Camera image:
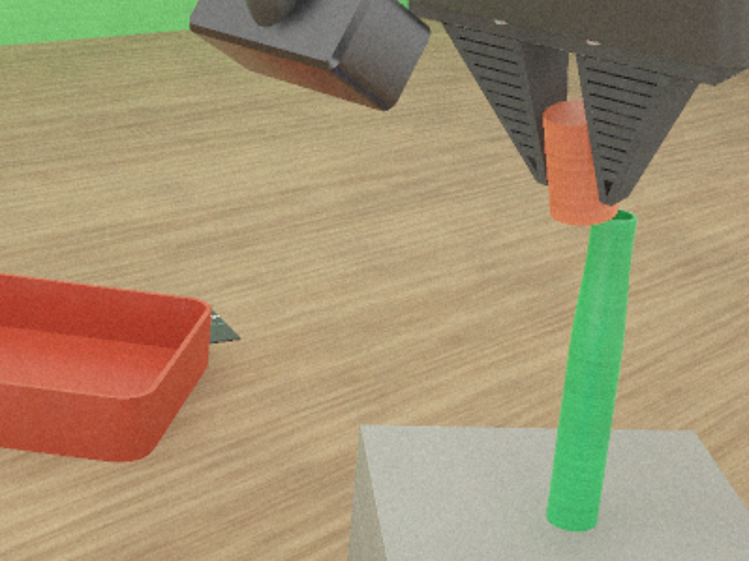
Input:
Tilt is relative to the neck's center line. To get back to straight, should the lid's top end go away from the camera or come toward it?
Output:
Away

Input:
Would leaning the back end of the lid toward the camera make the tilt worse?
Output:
Yes

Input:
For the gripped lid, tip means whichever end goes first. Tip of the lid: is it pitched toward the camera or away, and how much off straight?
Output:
Away, 10°

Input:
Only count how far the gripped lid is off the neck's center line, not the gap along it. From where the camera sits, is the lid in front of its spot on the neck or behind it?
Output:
in front

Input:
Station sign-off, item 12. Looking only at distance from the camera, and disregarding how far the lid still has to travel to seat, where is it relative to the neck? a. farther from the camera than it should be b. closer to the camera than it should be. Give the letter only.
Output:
b

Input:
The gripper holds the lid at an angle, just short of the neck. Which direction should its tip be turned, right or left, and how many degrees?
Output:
Left, 10 degrees

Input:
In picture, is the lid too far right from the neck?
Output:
No
